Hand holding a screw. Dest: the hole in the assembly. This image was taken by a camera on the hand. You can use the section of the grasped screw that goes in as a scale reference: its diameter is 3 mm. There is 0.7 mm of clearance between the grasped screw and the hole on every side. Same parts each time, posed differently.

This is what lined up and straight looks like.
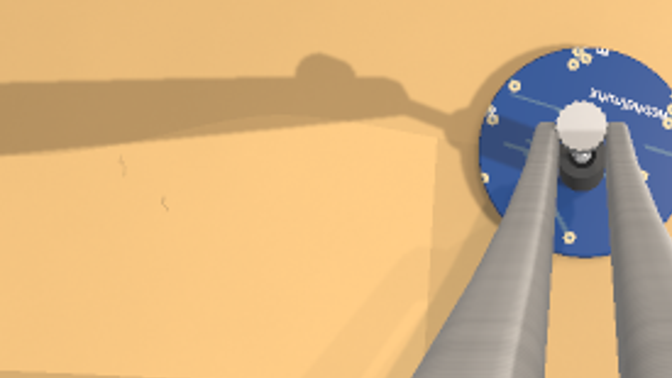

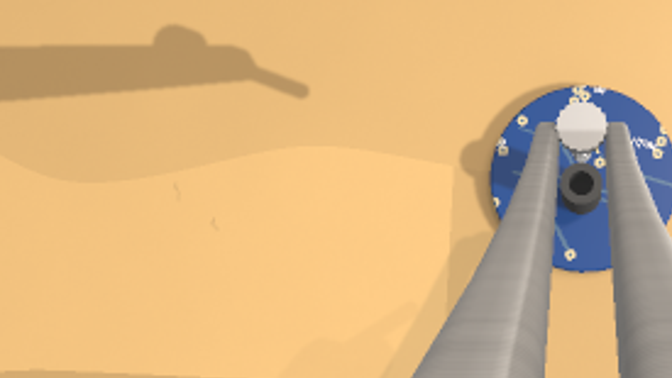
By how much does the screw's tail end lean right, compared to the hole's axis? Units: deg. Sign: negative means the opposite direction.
0

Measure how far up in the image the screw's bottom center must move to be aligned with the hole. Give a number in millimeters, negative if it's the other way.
0.0

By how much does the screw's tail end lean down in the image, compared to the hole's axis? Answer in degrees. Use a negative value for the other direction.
0
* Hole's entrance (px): [581, 183]
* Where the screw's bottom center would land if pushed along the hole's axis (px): [581, 183]
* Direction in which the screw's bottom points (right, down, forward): [0.00, 0.26, 0.97]

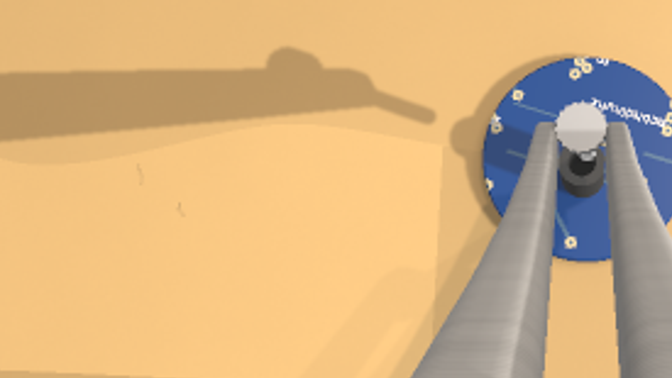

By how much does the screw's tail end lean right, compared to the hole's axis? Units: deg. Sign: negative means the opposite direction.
-2

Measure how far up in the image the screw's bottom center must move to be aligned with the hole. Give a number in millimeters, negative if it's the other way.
-0.5

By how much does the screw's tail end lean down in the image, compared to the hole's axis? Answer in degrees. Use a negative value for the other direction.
1
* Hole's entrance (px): [581, 162]
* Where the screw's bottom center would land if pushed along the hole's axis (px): [587, 159]
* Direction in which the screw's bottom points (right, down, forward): [0.05, 0.24, 0.97]

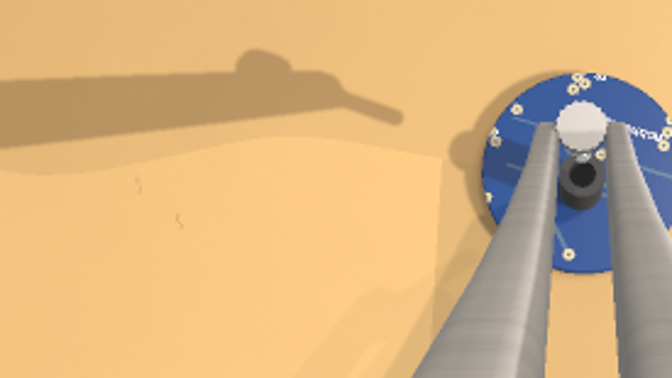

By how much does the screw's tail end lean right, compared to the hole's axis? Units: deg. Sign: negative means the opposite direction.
-1

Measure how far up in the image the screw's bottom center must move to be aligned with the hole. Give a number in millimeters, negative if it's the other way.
-1.0

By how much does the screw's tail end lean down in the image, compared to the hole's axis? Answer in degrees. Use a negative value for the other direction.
2
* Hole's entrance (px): [582, 174]
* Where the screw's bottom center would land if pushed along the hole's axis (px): [580, 167]
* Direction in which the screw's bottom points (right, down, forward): [0.00, 0.26, 0.97]

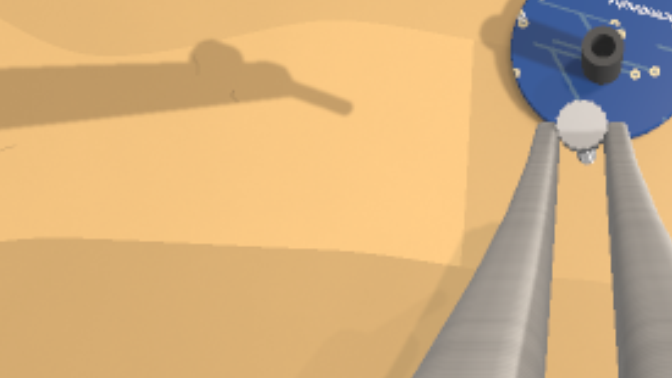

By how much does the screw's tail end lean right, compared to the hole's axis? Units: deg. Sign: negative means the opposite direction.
-2

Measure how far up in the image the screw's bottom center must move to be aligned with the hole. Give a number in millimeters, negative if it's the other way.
24.0

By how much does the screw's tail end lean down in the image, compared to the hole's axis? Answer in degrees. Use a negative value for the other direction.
-2
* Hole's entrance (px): [603, 45]
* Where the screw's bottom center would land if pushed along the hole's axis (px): [586, 178]
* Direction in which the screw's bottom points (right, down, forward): [0.04, 0.29, 0.96]

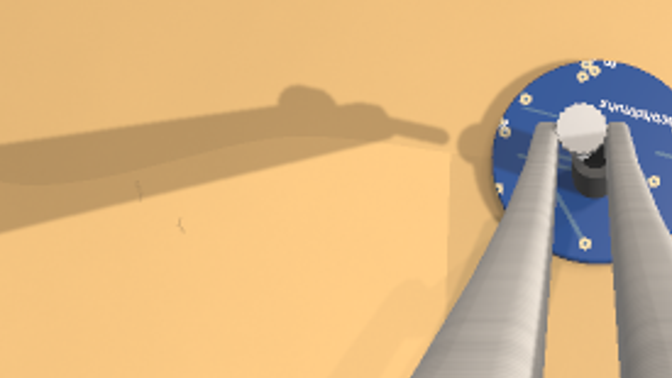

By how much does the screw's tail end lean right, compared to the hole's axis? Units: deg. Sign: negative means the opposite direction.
0

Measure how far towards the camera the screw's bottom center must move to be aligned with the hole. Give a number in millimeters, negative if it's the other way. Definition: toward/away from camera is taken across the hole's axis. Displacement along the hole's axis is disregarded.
-0.2

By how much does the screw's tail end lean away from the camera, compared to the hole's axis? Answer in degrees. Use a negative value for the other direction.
-9
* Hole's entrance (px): [595, 155]
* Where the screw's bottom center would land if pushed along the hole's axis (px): [582, 156]
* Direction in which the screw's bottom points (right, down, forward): [0.01, 0.21, 0.98]

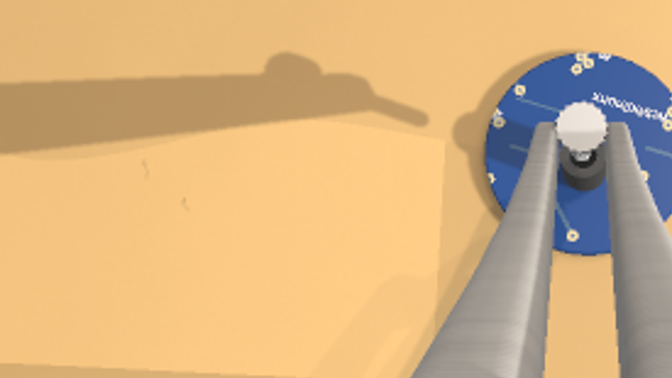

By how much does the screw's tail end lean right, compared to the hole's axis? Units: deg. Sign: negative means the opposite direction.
1

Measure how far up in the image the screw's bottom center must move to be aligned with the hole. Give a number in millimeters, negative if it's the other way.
1.1

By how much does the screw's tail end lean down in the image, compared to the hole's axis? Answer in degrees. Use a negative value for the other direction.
2
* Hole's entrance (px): [583, 154]
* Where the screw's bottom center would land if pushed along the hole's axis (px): [582, 161]
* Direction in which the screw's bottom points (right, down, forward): [0.00, 0.24, 0.97]

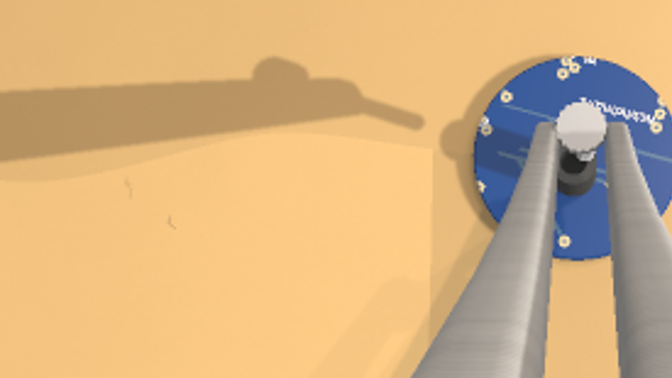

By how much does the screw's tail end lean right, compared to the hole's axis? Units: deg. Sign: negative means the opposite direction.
-2

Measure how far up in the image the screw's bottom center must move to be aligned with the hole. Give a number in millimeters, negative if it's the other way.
0.1

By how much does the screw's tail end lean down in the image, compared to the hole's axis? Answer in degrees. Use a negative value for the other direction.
1
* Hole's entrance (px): [573, 161]
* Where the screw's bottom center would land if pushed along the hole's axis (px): [584, 161]
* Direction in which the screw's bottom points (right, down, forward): [0.03, 0.25, 0.97]
